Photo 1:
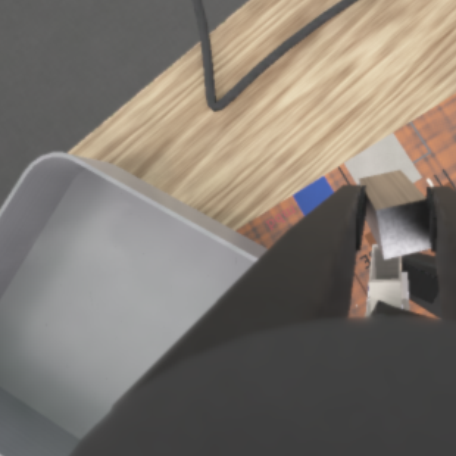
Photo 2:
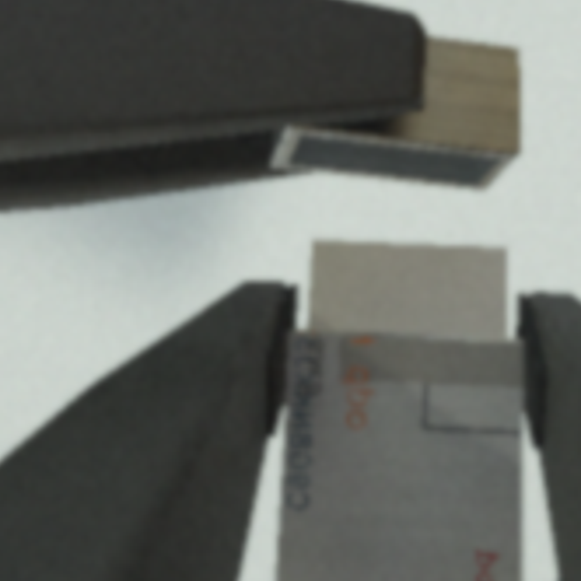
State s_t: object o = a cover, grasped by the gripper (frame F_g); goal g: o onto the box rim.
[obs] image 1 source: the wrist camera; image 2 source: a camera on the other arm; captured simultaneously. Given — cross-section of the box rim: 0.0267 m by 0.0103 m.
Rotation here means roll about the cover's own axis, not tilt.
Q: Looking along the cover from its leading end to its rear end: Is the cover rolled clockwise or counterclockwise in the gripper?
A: Clockwise
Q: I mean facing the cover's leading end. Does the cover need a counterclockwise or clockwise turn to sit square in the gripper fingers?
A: Counterclockwise
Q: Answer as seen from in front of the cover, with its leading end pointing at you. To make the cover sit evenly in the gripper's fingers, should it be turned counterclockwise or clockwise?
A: Counterclockwise
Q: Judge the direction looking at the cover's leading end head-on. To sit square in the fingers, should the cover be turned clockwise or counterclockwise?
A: Counterclockwise
